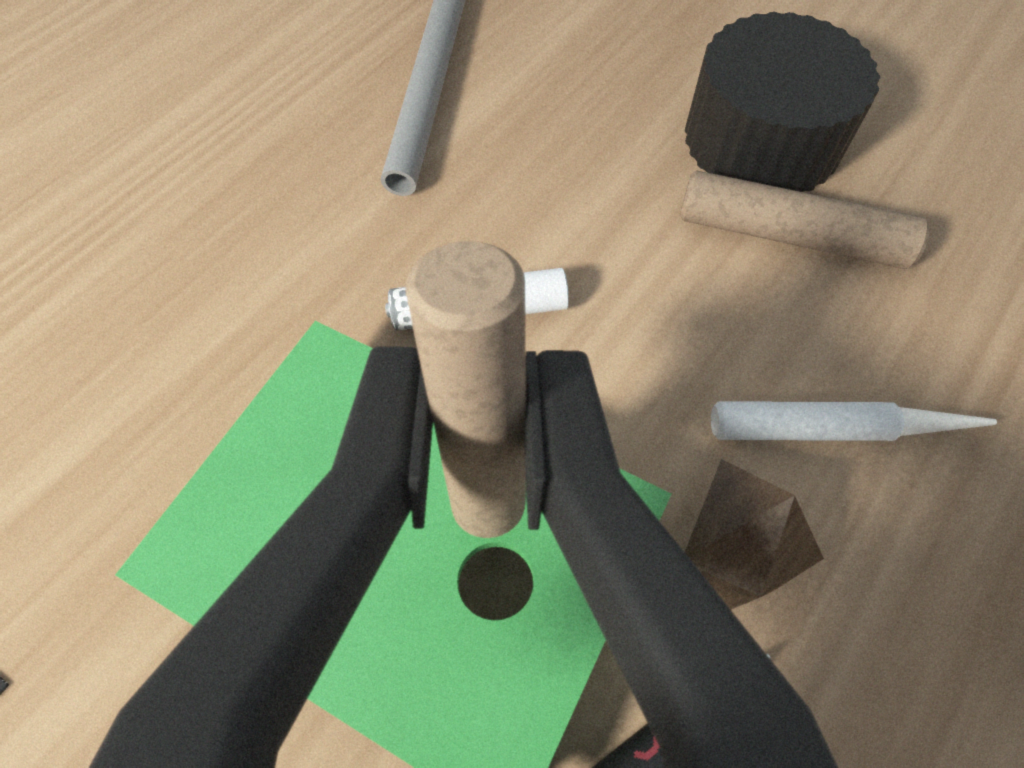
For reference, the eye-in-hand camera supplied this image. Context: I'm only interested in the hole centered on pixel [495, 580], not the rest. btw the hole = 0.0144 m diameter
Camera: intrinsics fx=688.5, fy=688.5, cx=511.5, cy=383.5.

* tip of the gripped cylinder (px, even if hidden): [488, 505]
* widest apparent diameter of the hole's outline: 78 px
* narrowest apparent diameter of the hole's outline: 76 px
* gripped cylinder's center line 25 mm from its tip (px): [481, 436]
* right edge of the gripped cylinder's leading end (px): [518, 505]
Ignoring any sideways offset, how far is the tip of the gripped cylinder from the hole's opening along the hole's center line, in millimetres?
Hard to tell from nearly end-on: about 0 to 14 mm. A look from the side would settle it.
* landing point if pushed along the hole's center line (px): [490, 521]
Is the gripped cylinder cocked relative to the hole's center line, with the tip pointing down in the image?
yes
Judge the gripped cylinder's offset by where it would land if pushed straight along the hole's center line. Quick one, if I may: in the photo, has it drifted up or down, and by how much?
Up, 11.4 mm
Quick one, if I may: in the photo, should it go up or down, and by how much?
Down, 11.4 mm
